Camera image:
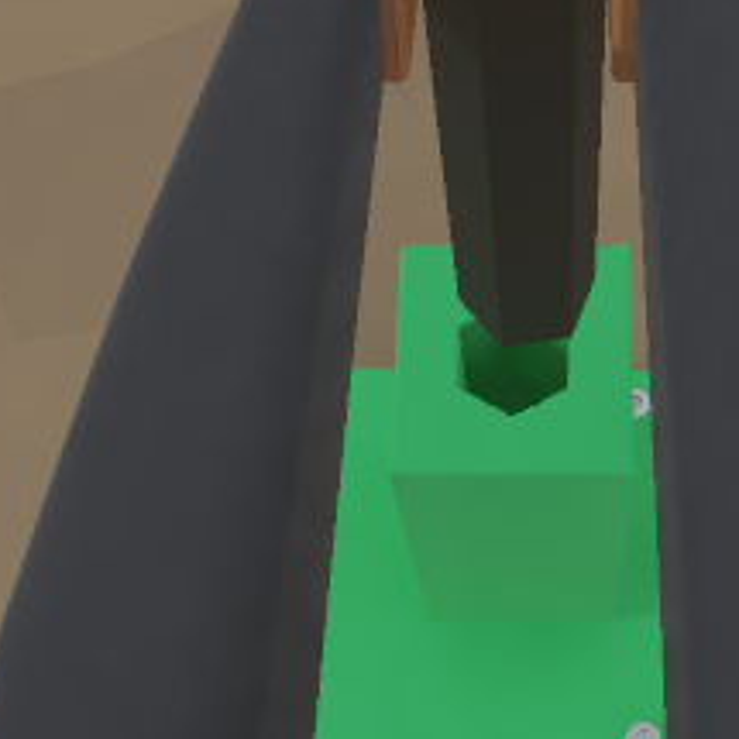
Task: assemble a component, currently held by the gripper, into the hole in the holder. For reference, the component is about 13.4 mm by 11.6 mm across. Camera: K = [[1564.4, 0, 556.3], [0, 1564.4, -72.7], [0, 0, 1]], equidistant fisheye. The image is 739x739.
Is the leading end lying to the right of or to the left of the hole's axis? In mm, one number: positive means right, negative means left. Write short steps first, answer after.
Leading end at (527, 289), hole at (513, 356)
Gap along the axis ≈ 16.0 mm
Pushed straight in, it lands at (529, 357)
Its miss has a component of 16.2 px right
Scale that way ≈ 9.49 px/mm
Offset = 16.2 / 9.49 = 1.7 mm
Answer: 1.7
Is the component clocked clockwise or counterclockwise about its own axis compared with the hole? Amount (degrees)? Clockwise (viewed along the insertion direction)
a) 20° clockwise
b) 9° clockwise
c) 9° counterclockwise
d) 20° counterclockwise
a
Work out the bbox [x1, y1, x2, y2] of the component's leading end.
[461, 234, 592, 347]
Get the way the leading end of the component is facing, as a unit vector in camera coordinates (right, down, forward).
[0.00, 0.64, 0.77]
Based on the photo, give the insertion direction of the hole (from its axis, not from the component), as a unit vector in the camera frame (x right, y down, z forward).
[0.00, 0.64, 0.76]
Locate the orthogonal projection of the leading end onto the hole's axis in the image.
(509, 288)
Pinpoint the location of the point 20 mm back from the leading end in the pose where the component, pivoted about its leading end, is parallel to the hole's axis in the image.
(523, 184)
